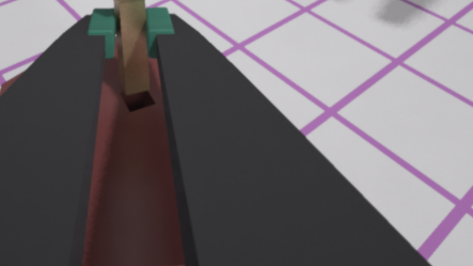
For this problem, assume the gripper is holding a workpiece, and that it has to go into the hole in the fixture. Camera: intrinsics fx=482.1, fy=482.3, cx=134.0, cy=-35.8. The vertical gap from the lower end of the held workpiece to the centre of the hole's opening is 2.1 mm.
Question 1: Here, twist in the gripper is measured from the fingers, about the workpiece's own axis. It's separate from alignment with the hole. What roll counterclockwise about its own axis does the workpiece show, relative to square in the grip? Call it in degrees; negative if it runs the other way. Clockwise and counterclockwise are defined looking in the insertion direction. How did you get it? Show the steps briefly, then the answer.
Across its leading end, its midline runs from [122, 87] to [146, 82]
Square in the fingers, that would run from [122, 85] to [146, 84]
So it's rolled about 16° counterclockwise
So: 16
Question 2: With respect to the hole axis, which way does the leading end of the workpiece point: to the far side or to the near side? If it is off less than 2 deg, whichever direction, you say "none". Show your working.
Leading end at [134, 85]
20 mm back along its center line: [130, 28]
If it were straight, that would be at [134, 33]
The difference has a component of 5.1 px to the far side
At about 2.19 px/mm, that's 5.1 / 2.19 = 2.3 mm
Its top leans asin(2.3 / 20) = 7° that way, so its leading end points to the near side
So: Near side
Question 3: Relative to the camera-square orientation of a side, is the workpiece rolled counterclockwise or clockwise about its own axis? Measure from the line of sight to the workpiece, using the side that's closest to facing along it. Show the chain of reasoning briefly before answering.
Across its leading end, its midline runs from [122, 87] to [146, 82]
Square to the camera, that would run from [122, 86] to [146, 84]
So it's rolled about 14° counterclockwise
So: Counterclockwise
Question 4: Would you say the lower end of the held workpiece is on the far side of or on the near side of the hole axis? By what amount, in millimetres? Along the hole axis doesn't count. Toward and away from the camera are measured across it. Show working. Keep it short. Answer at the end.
Leading end at [134, 85], hole at [137, 98]
Gap along the axis ≈ 2.1 mm
Pushed straight in, it lands at [134, 90]
Its miss has a component of 8.2 px to the far side
Scale that way ≈ 2.43 px/mm
Offset = 8.2 / 2.43 = 3.4 mm
So: Far side, 3.4 mm
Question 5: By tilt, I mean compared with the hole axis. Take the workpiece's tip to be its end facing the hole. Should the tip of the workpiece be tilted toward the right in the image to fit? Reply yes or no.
no
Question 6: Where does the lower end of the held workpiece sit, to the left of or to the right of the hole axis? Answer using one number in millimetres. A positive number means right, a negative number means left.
-0.9
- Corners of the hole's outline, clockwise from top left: [119, 93], [144, 85], [156, 103], [129, 112]
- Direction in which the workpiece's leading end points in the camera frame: [0.05, 0.91, 0.40]
